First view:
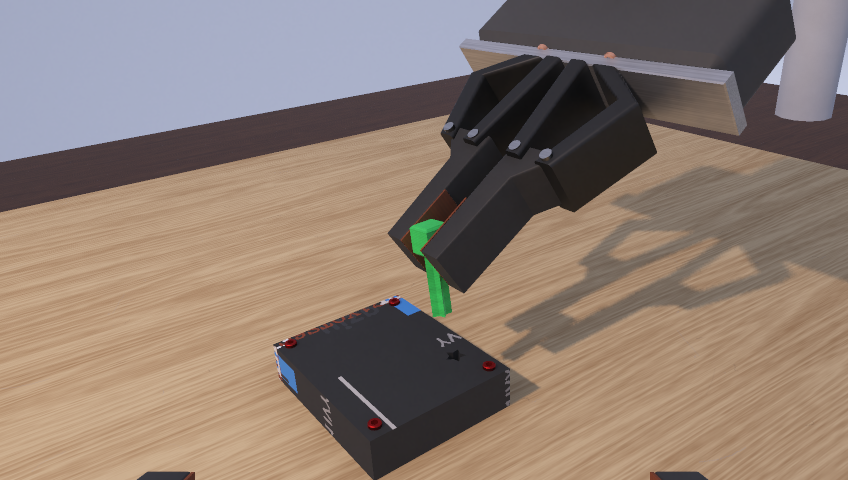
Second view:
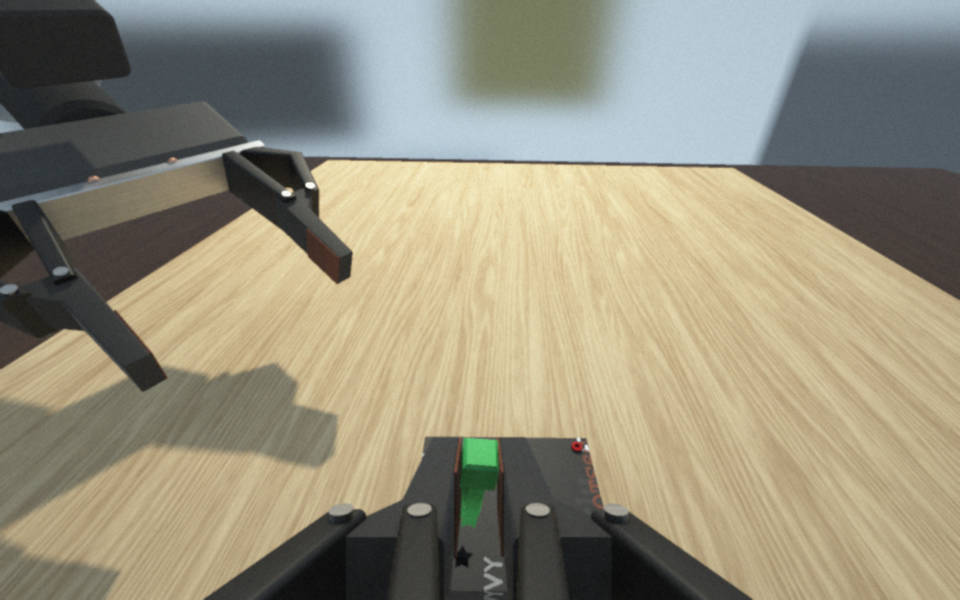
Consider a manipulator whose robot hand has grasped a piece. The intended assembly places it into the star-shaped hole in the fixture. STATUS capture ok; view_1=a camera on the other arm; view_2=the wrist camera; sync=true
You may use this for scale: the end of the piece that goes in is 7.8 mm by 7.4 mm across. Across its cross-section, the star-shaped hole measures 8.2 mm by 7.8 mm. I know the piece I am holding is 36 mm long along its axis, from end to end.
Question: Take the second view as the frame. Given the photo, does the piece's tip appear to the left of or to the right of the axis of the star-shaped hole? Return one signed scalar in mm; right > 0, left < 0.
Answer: 2.7
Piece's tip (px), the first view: [441, 313]
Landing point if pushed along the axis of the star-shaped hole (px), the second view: [469, 546]
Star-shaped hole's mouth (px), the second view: [462, 557]
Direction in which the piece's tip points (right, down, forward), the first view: [0.13, 0.94, 0.32]
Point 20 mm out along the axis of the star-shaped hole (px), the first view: [453, 311]
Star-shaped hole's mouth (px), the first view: [455, 355]
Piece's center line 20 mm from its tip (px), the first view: [434, 264]
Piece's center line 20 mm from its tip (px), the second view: [475, 483]
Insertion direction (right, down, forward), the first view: [0.06, 0.91, 0.42]
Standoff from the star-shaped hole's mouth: 19.5 mm
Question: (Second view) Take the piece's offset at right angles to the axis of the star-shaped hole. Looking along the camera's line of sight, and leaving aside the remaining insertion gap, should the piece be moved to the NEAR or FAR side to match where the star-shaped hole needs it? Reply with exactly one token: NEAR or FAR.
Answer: NEAR
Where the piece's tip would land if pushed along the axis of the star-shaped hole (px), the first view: [443, 356]
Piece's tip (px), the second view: [468, 517]
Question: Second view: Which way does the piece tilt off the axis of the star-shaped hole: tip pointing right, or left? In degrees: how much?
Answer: 7° left
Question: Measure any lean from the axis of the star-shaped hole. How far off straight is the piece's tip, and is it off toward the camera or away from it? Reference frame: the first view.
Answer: 6°, toward the camera
